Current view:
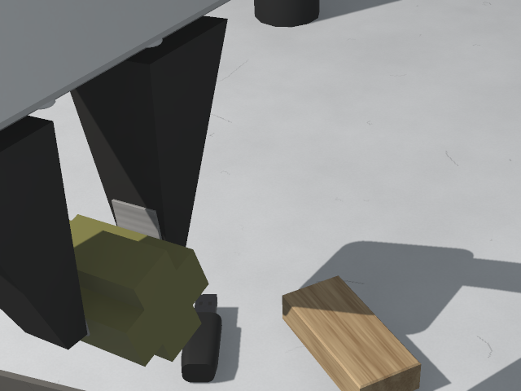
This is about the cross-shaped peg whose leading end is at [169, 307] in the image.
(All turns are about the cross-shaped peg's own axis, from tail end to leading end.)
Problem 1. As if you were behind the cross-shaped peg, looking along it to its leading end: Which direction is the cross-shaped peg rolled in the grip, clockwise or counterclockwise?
Clockwise
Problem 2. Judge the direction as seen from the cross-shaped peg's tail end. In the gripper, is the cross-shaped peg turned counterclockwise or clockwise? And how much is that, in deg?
15° clockwise
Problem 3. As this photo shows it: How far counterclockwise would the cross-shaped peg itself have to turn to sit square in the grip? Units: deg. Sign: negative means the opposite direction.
-15
